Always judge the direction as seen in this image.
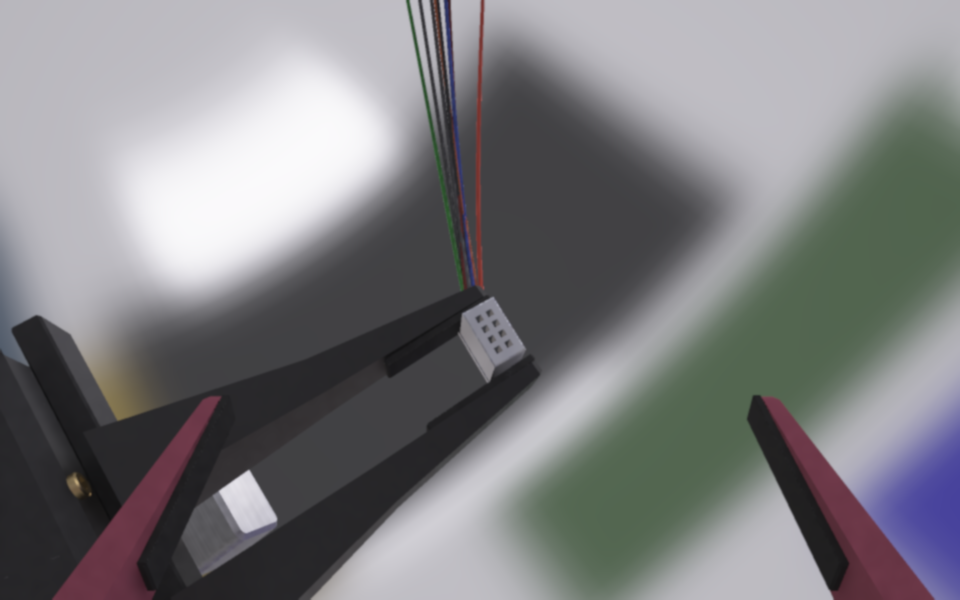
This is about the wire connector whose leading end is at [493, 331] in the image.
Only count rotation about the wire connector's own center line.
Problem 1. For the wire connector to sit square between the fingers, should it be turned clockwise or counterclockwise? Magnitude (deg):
counterclockwise, 4°

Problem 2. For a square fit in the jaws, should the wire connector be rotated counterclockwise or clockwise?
counterclockwise
